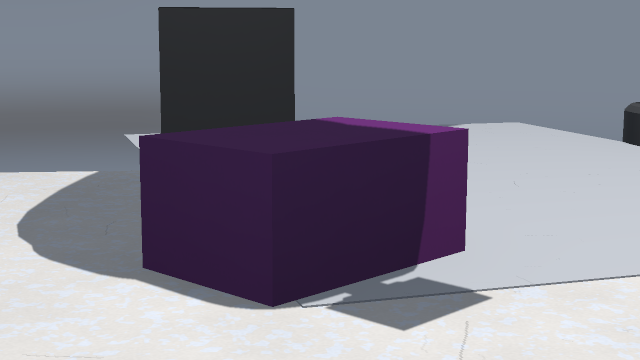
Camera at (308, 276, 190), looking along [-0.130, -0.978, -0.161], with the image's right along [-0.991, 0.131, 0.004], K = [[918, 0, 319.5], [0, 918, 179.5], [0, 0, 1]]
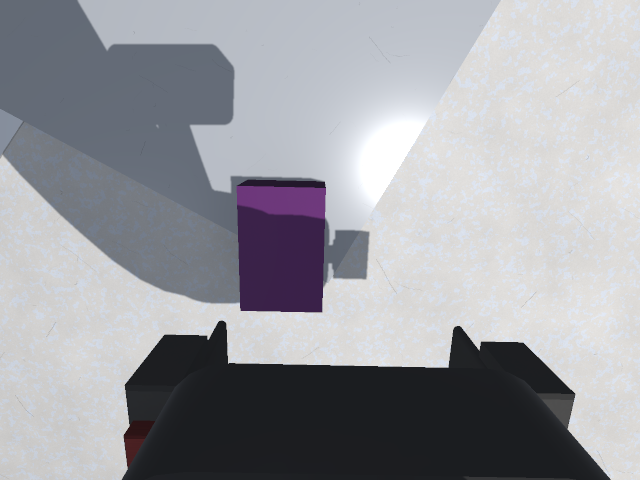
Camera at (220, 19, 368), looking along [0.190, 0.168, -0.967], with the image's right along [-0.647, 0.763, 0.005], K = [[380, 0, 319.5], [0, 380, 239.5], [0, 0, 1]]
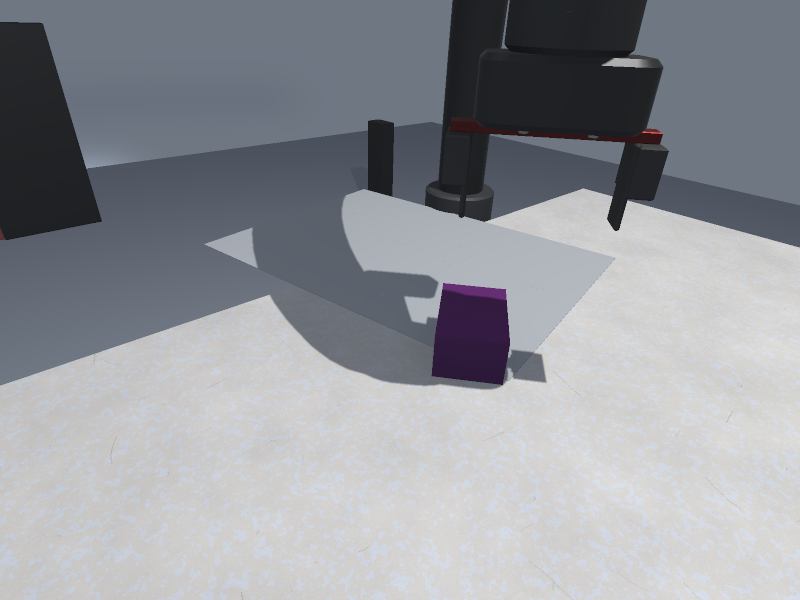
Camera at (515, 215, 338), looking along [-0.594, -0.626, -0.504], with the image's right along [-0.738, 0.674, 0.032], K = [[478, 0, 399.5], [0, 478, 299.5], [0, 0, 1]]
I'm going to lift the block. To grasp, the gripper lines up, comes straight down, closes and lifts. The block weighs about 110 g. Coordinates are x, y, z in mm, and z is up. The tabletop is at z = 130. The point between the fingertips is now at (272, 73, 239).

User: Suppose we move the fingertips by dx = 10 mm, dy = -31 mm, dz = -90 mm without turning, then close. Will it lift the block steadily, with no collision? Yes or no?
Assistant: Yes

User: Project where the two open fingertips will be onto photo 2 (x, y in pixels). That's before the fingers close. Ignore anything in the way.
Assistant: (209, 246) and (350, 250)
